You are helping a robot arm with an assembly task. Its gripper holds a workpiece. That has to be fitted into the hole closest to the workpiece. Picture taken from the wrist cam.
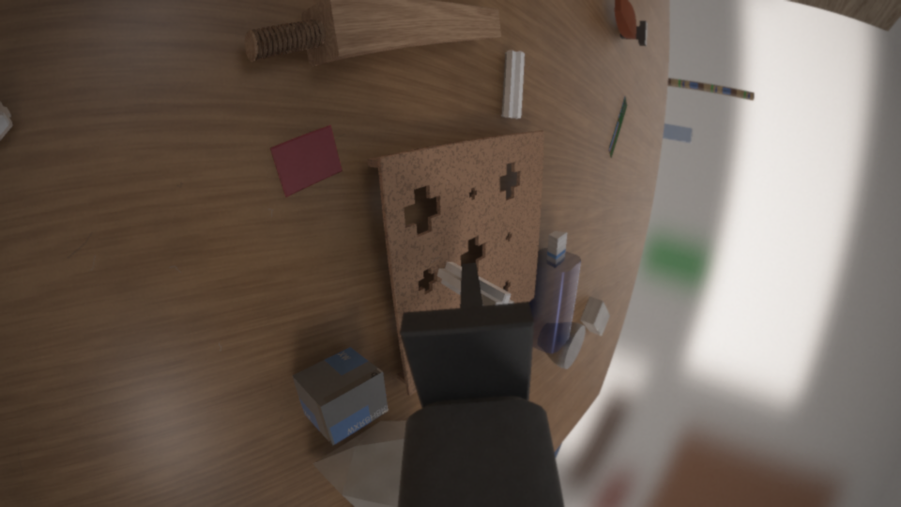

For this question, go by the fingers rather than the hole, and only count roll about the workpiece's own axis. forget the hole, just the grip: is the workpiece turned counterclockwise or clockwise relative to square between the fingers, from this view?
clockwise

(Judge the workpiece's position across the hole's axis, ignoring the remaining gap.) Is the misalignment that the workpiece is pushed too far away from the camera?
Yes

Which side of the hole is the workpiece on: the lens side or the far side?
the far side

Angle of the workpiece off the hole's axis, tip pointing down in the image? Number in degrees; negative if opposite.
-7

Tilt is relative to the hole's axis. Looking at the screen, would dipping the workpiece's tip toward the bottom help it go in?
Yes

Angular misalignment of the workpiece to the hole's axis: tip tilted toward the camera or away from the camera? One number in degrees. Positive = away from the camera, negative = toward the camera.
9

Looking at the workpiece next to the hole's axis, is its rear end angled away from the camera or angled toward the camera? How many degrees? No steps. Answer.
9 degrees toward

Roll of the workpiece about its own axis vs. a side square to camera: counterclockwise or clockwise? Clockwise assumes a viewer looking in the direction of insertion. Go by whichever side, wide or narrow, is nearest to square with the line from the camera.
Counterclockwise

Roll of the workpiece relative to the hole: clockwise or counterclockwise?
Clockwise

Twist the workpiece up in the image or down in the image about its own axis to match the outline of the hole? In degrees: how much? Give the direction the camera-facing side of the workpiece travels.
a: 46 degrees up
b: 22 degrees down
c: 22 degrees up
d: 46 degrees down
b

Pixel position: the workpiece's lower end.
[446, 272]

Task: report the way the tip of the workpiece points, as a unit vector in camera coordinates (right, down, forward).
[-0.60, -0.32, 0.73]

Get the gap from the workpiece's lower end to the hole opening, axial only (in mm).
1.1

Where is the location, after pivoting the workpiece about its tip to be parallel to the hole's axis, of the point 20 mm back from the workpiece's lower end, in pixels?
[480, 285]

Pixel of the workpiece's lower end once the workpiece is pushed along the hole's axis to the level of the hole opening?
[444, 271]
